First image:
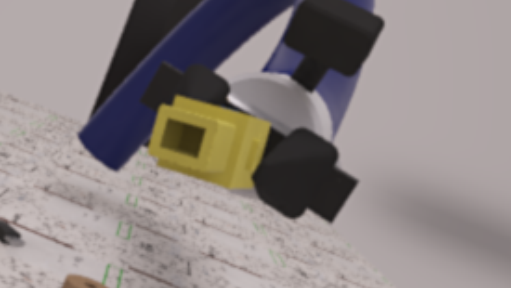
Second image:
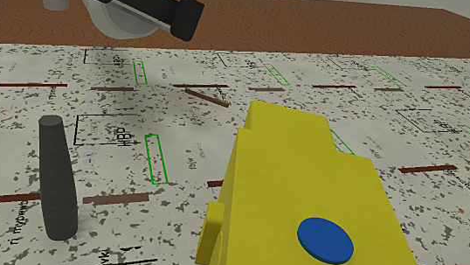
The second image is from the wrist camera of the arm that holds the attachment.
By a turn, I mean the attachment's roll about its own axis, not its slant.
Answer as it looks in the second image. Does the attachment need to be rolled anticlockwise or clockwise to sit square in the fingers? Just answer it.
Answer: Anticlockwise

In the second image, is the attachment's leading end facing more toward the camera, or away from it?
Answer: Away

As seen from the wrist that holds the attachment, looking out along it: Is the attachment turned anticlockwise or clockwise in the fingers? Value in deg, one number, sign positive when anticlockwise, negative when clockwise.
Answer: -16

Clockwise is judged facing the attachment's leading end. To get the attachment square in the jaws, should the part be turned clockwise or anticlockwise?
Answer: Clockwise
